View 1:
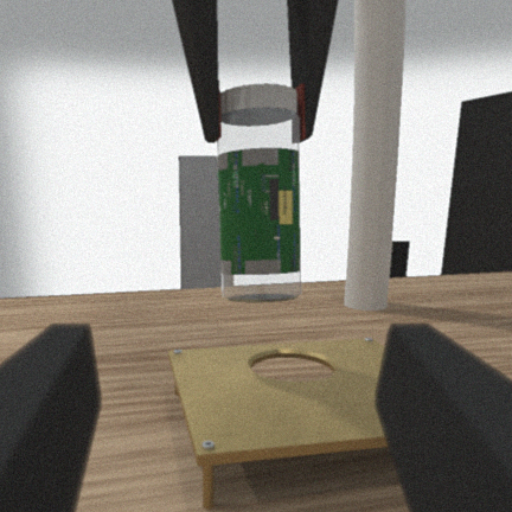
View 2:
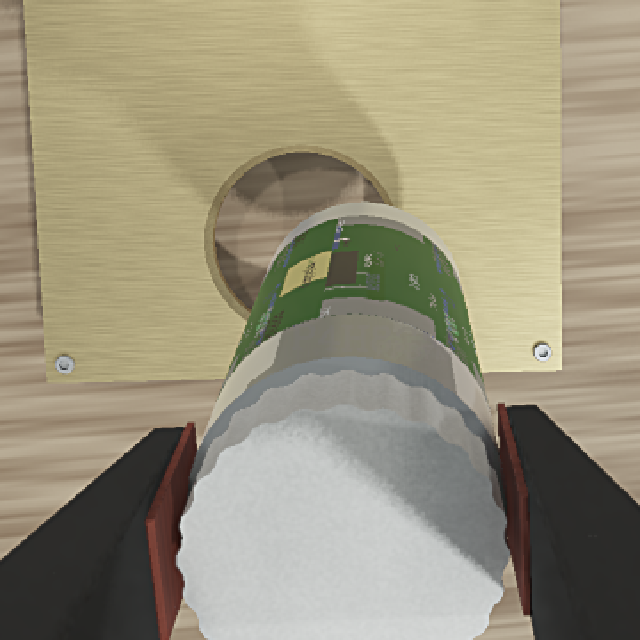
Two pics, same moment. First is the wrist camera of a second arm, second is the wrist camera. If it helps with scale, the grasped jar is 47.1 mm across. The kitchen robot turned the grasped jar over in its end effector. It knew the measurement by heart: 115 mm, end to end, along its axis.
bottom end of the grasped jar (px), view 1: (261, 297)
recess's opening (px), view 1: (292, 364)
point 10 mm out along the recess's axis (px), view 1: (292, 348)
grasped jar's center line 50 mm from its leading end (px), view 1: (259, 212)
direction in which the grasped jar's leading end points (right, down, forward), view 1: [0.04, 0.99, 0.14]
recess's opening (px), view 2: (303, 243)
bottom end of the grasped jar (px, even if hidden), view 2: (363, 295)
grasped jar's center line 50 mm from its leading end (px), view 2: (357, 374)
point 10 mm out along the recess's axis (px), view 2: (299, 248)
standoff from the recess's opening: 41 mm
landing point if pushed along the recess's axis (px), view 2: (369, 268)
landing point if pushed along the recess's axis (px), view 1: (260, 361)
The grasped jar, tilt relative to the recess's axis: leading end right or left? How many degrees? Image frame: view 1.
right, 3°
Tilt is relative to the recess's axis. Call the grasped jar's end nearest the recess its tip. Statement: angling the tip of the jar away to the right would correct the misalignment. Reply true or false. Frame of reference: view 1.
false
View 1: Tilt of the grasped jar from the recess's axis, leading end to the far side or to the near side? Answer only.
near side
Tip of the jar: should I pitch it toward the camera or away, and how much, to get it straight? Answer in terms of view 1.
Away, 7°
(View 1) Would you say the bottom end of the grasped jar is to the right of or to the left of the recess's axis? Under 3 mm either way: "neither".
left
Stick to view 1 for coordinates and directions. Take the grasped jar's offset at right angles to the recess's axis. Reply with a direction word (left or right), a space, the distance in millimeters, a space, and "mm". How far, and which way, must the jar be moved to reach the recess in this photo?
right 20 mm
